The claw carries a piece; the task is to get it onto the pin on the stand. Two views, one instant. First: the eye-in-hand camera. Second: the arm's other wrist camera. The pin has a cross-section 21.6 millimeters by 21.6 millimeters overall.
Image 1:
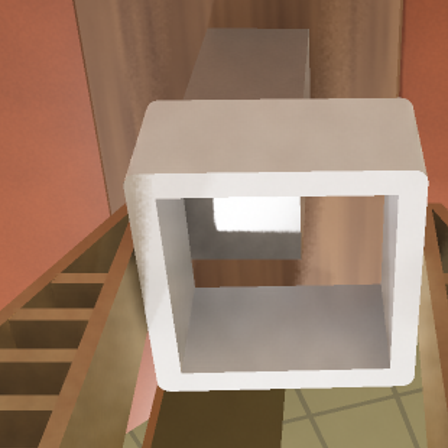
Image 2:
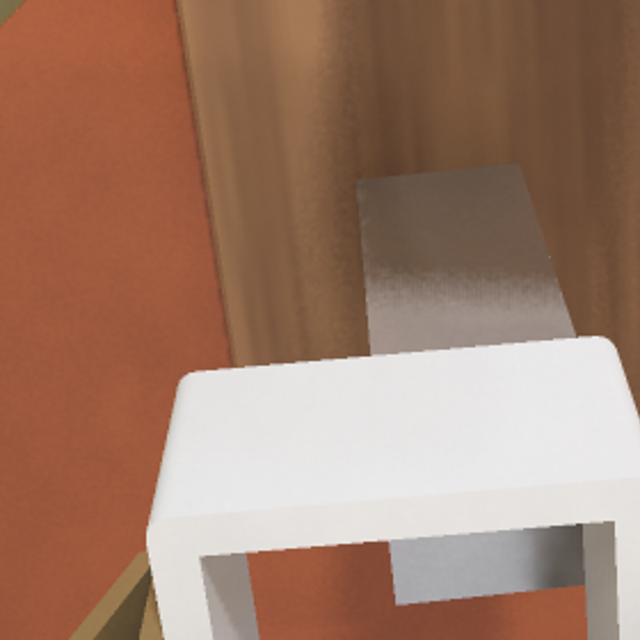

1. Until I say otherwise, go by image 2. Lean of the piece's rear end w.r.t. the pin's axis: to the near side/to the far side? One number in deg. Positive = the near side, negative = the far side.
2
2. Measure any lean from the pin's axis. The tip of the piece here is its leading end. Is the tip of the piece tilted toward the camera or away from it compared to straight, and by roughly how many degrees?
Away from the camera, 2°
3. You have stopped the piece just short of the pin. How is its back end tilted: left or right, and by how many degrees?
Left, 2°
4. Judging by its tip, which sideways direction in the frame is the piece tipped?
Right
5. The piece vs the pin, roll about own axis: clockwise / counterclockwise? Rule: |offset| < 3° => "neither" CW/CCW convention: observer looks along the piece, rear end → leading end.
neither
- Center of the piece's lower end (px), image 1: (285, 209)
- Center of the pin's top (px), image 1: (236, 207)
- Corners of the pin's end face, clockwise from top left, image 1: (165, 150), (298, 151), (301, 259), (178, 259)
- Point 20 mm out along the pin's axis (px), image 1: (223, 278)
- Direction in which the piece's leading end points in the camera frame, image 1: [-0.04, -0.60, 0.80]
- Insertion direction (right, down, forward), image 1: [-0.01, -0.57, 0.82]
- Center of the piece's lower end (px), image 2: (413, 533)
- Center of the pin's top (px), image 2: (495, 509)
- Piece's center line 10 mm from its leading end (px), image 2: (417, 604)
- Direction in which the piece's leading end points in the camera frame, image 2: [-0.01, -0.36, 0.93]
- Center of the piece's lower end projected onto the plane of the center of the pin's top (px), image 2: (412, 523)
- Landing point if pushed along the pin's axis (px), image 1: (285, 204)
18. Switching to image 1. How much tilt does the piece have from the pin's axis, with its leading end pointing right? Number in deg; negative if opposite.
-2
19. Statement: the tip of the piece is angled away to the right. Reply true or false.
false
